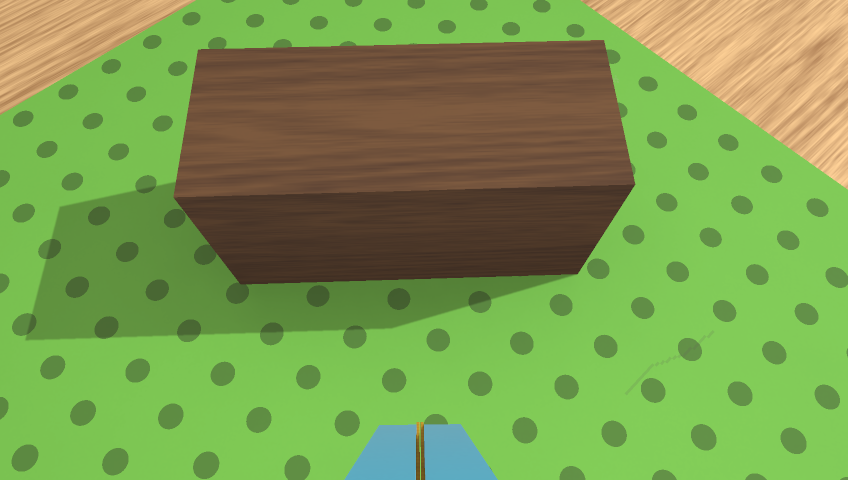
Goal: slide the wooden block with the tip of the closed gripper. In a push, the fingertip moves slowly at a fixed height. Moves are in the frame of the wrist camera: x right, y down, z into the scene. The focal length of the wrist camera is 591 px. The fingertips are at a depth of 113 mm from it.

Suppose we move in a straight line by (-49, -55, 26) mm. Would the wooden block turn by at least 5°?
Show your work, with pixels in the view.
The push goes from (420, 440) to (213, 167).
In the view, it goes mostly up.
The center of mass is at (406, 172). Projected to the push's height, it's at (406, 158).
The push's line passes left of the center of mass.
Pushing up, left of the center of mass, turns it clockwise.
Answer: Yes

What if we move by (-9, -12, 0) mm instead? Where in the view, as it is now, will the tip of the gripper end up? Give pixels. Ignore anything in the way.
(372, 375)

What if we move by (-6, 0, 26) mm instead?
(393, 403)

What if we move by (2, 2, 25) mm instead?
(428, 411)

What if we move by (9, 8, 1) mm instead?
(466, 476)

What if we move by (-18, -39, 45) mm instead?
(355, 238)

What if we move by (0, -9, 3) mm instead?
(420, 388)

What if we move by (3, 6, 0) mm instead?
(436, 472)
